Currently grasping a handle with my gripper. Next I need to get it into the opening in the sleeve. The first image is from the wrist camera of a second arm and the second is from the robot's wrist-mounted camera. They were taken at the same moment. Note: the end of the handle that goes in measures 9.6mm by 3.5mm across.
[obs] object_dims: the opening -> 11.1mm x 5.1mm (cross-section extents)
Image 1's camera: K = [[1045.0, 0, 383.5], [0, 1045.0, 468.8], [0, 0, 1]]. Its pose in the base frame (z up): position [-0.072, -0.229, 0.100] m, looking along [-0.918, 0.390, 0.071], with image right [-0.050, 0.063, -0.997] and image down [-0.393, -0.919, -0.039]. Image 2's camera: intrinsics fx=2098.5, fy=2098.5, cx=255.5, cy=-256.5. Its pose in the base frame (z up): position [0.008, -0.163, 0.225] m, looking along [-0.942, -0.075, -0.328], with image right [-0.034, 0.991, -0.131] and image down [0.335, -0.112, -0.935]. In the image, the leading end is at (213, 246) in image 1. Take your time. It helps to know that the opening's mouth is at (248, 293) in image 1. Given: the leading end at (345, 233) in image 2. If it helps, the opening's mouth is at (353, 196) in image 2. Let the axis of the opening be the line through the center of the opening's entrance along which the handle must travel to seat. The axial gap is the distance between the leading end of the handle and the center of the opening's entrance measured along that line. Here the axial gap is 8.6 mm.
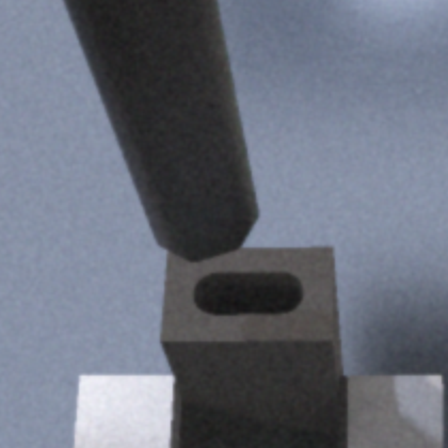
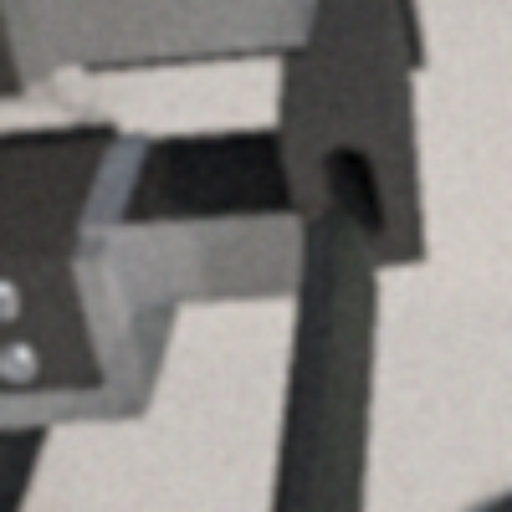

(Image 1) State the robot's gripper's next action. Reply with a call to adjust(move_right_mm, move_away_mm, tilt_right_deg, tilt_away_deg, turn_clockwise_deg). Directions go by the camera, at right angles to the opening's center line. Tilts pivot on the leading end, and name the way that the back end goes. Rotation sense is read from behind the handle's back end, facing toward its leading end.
adjust(2.2, -0.1, 1, 4, 19)
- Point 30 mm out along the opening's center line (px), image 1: (199, 71)
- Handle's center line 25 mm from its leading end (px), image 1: (159, 59)
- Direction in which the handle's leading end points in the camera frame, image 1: [0.00, 0.32, 0.95]
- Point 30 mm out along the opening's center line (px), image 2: (359, 416)
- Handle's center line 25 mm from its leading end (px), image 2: (326, 430)
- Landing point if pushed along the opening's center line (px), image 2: (344, 177)
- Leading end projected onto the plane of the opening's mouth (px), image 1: (226, 297)
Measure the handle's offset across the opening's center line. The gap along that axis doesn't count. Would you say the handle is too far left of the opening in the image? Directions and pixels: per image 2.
Yes
